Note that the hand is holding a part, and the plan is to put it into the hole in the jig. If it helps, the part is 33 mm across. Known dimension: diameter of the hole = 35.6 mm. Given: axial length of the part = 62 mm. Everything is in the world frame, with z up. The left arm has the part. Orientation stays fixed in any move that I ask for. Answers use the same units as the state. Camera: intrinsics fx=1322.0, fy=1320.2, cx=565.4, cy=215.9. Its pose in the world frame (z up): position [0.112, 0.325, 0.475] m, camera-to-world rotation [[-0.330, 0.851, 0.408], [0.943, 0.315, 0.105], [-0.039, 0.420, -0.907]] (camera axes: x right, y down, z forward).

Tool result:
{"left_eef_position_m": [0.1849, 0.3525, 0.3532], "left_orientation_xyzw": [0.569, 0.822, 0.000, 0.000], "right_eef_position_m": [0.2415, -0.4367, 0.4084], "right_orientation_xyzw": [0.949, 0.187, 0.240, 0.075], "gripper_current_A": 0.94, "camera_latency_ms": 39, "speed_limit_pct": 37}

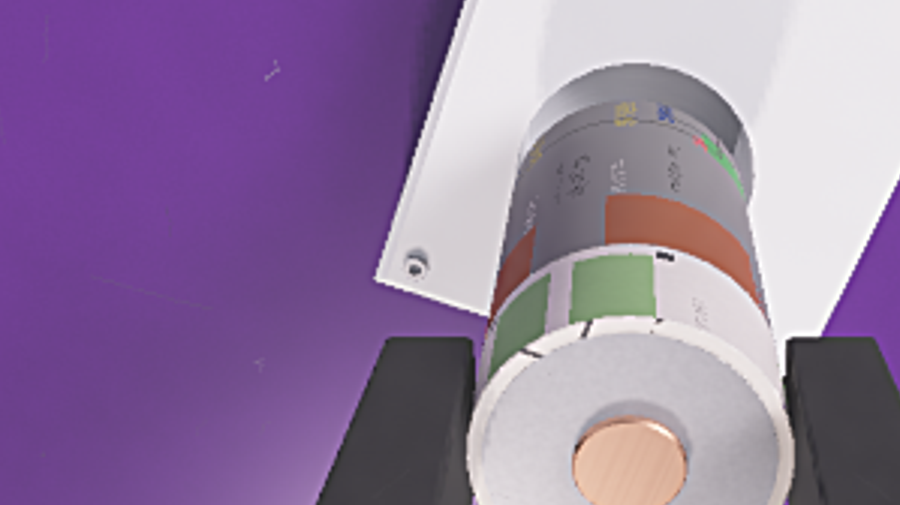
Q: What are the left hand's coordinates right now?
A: [0.1849, 0.3525, 0.3532]

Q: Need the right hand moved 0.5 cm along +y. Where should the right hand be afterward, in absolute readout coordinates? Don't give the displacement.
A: [0.2415, -0.4317, 0.4084]

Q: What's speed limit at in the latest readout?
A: 37%

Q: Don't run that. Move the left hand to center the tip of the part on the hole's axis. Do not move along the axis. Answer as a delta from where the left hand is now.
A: [-0.0005, 0.0011, 0.0000]
